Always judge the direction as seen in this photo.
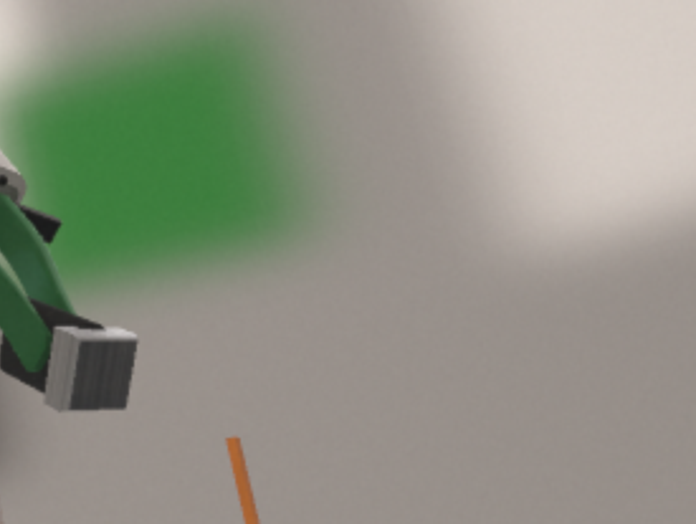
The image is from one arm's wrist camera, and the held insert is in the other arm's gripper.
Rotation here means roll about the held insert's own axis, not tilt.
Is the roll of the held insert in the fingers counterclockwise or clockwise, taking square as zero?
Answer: Counterclockwise
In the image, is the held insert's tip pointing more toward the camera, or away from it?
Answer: Toward
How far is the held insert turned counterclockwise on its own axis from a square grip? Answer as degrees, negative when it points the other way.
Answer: +13
